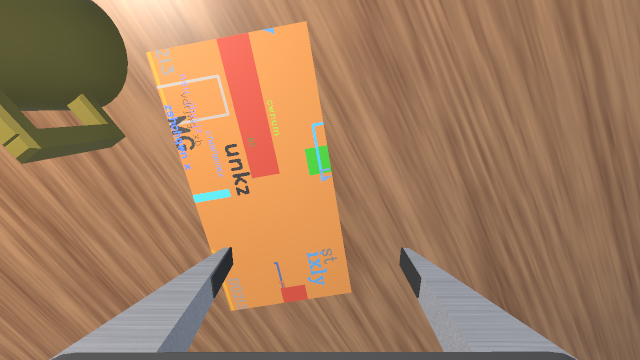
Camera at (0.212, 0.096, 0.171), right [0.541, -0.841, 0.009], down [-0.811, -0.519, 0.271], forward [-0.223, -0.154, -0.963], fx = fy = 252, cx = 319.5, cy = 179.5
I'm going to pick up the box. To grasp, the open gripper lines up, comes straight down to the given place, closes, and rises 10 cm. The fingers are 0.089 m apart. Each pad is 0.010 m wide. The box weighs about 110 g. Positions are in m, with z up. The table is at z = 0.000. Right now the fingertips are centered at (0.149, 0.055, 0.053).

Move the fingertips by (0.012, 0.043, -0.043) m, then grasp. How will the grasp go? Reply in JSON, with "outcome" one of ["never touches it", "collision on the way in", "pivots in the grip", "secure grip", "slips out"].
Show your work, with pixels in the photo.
Open fingertips: (203, 174) and (339, 175)
Their height above the table: 0.010 m
Way in: clear.
The fingers overlap it by 0.028 m from their tips.
Width at the pads: 0.080 m
Once gripped, the pads press on it about 10° from head-on.
Weight: about 110 g
Center of mass: (269, 179), 0.001 m horizontally from the middle of where it's gripped
The pads can hold that.
Answer: {"outcome": "secure grip"}

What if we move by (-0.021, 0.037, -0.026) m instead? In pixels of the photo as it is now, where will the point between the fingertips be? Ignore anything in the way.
(249, 229)

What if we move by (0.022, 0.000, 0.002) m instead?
(339, 226)
